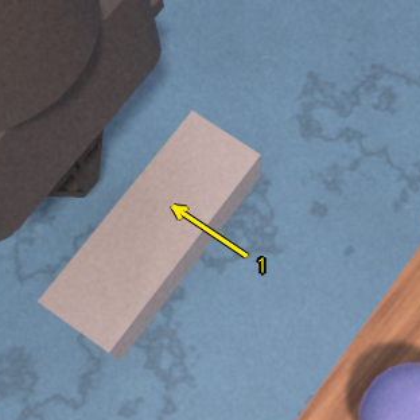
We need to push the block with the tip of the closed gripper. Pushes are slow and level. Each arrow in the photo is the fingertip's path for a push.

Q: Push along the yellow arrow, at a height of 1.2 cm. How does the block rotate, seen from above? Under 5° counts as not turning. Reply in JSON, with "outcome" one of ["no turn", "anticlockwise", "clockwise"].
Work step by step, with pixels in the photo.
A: The push goes from (245, 255) to (174, 207).
In the photo, it goes mostly left.
The center of mass is at (156, 234).
The push's line passes above the center of mass.
Pushing left, above the center of mass, turns it counterclockwise.
Answer: {"outcome": "anticlockwise"}
